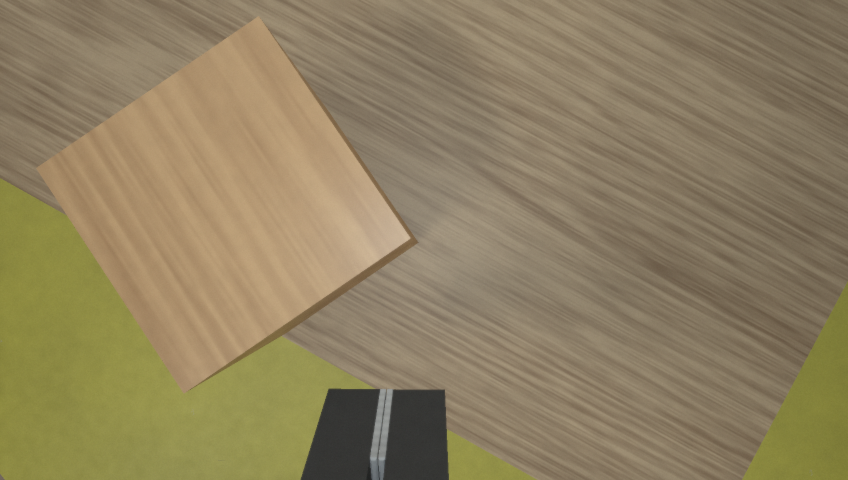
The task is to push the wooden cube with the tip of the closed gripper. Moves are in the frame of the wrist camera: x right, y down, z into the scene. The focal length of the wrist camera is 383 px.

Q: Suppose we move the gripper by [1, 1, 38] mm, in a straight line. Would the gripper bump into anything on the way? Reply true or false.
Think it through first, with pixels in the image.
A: Path of the gripper's tip: [388, 419] to [400, 370]
Height above the table: 48 mm to 10 mm
Nothing is in the way.
Answer: false
